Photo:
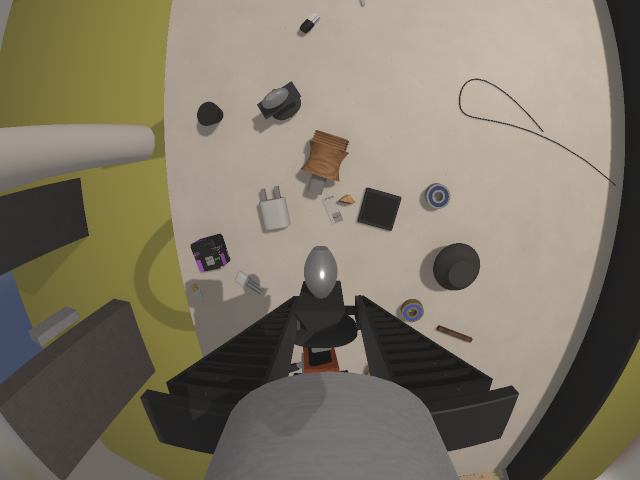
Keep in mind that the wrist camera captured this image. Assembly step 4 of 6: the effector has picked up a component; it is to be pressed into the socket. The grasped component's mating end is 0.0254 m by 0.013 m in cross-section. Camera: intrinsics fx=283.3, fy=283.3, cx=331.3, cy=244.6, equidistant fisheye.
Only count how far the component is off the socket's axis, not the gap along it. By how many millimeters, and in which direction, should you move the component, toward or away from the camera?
5.9 mm toward the camera
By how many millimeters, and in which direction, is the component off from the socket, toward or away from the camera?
5.9 mm away from the camera
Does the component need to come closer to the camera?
Yes.
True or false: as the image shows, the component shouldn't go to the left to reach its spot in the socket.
False
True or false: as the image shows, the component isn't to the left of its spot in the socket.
True
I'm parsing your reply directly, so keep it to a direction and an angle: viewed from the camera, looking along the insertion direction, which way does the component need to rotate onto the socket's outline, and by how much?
counterclockwise 5.6°
